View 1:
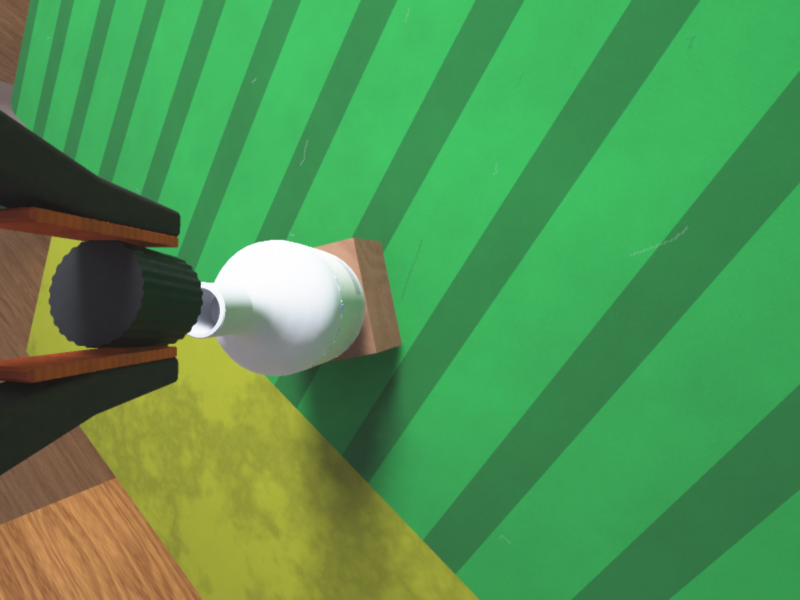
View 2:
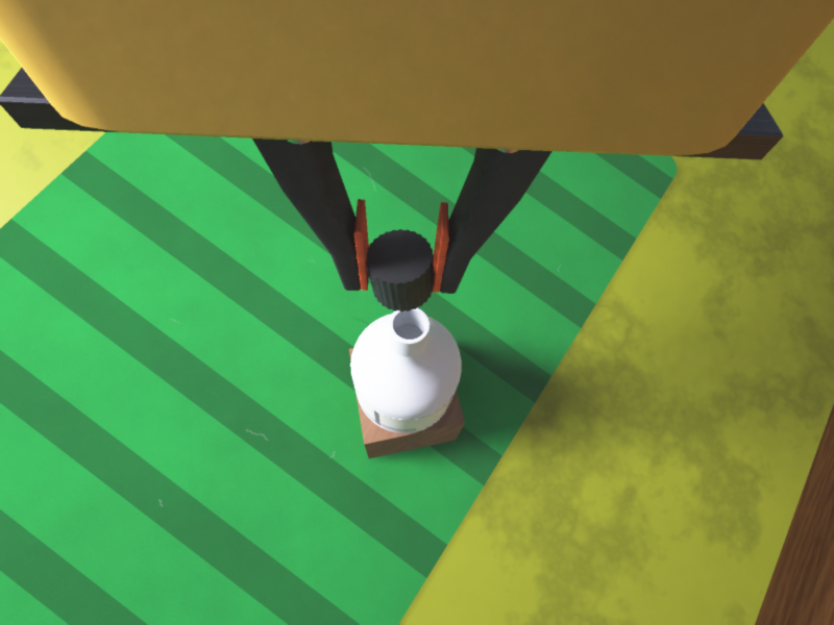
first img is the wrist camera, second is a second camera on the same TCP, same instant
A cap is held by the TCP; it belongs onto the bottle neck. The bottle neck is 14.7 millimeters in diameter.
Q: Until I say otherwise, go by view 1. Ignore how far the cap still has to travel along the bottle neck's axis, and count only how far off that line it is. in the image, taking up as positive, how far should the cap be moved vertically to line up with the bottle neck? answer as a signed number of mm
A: -2 mm
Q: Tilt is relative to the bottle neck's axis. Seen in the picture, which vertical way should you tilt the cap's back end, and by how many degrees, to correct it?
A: Down, 6°
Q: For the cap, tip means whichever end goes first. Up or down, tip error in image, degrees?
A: Down 6°
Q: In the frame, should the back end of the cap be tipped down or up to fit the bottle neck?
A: down
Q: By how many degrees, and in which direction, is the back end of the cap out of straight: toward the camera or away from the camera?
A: 2°, toward the camera
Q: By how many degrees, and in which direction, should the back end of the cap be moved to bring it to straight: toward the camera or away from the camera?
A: 2°, away from the camera
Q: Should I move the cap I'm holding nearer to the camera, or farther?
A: I should move it farther.
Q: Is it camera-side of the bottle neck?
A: Yes.
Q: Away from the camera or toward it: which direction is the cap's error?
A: Toward the camera.
